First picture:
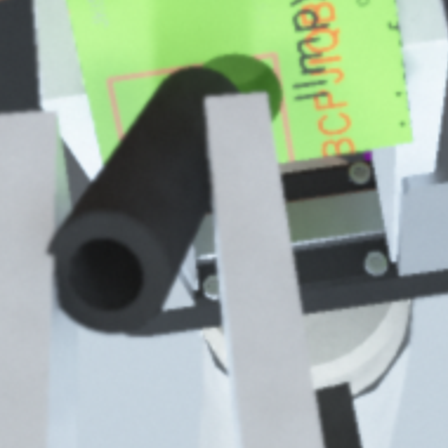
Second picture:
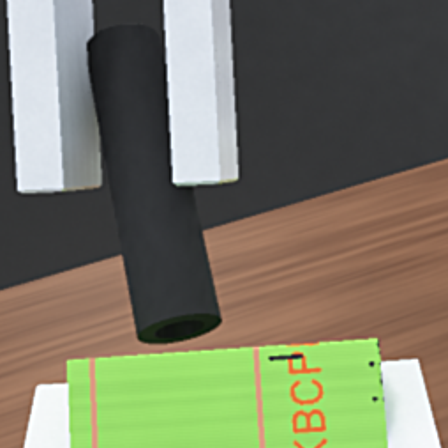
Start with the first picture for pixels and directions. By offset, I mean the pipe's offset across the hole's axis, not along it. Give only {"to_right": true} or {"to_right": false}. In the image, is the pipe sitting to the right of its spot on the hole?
{"to_right": false}
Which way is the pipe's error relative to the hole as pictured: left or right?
Left
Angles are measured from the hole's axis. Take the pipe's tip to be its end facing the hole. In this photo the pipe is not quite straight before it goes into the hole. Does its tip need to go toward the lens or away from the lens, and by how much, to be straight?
Toward the lens, 12°
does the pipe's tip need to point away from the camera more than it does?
no
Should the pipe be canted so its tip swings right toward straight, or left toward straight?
Left
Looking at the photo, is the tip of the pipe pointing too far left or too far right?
It's pointing too far right.
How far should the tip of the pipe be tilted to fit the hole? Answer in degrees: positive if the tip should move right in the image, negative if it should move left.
-10°
